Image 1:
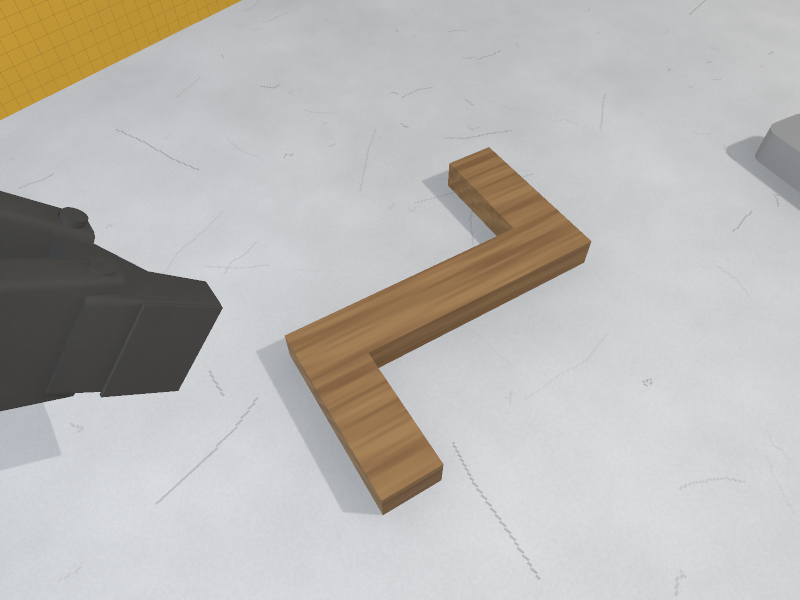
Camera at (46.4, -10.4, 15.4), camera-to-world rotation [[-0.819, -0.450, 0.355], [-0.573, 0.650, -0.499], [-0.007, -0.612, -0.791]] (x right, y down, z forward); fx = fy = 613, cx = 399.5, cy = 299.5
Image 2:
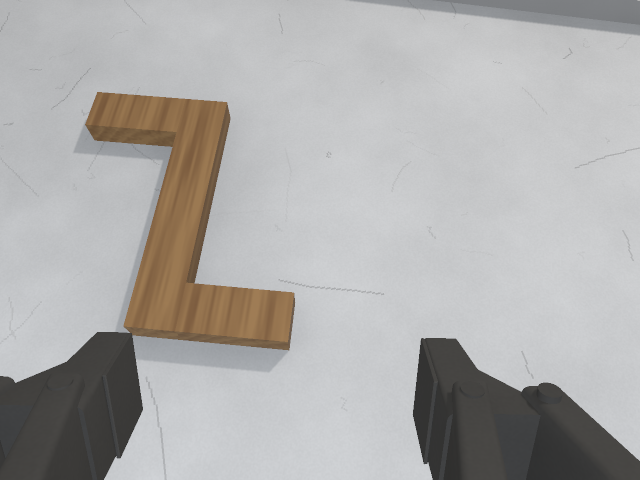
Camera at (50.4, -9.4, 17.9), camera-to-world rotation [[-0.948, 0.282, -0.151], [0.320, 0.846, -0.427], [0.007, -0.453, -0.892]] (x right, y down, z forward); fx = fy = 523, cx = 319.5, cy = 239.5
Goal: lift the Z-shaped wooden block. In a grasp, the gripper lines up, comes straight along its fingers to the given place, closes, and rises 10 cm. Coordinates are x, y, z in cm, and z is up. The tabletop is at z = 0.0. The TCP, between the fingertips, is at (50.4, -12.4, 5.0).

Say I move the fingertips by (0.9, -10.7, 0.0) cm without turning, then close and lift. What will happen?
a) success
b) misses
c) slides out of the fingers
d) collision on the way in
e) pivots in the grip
b
